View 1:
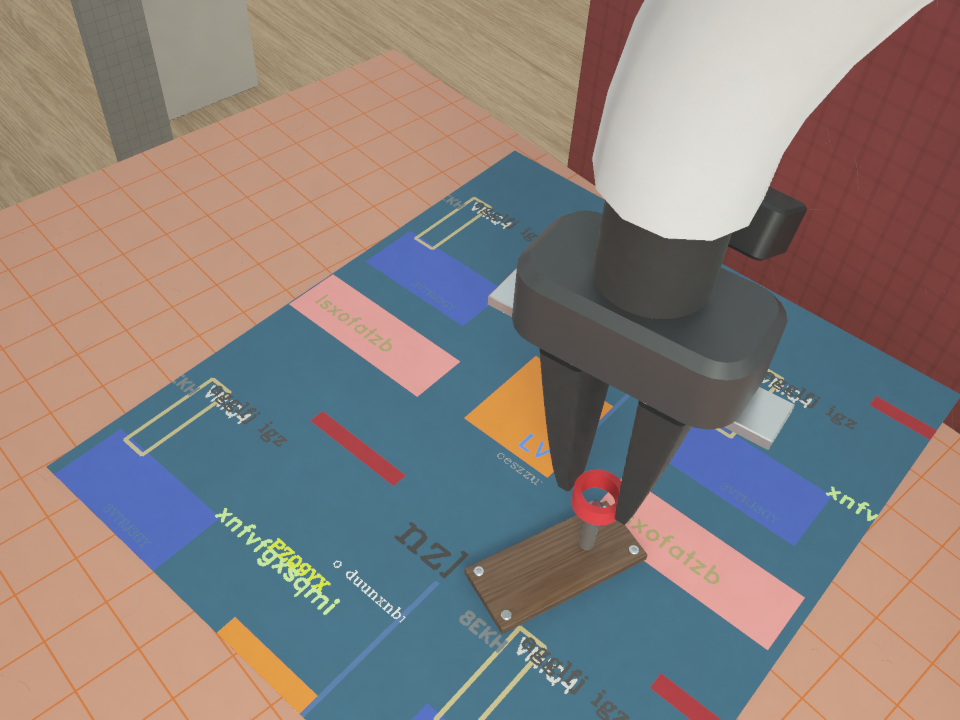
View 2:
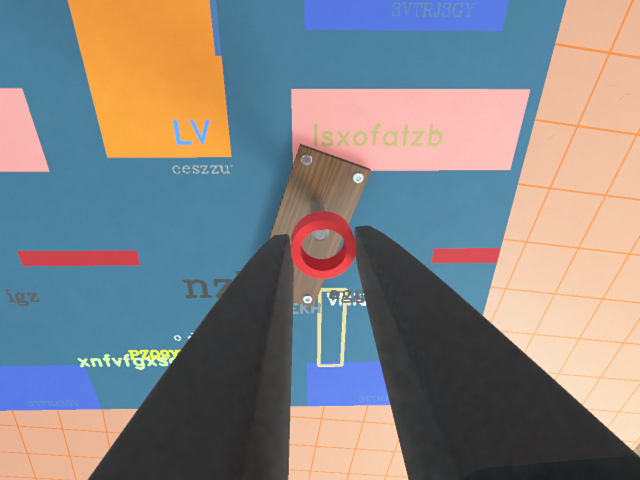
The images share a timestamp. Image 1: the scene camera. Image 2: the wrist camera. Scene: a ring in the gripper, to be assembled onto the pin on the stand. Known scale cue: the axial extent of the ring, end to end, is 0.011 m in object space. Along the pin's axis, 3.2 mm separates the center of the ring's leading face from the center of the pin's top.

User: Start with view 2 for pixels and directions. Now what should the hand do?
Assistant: It's lined up and straight, so slide it straight on.
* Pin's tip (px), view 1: (596, 504)
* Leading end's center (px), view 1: (596, 503)
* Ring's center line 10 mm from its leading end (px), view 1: (599, 492)
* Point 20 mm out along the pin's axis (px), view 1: (601, 482)
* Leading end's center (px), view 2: (322, 239)
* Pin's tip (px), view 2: (320, 234)
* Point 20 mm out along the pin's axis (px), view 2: (322, 256)
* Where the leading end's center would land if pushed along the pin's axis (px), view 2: (321, 236)
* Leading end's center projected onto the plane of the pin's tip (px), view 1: (596, 506)
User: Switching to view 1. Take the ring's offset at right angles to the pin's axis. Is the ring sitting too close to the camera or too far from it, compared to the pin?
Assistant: Too close
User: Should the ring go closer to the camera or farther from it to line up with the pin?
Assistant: Farther
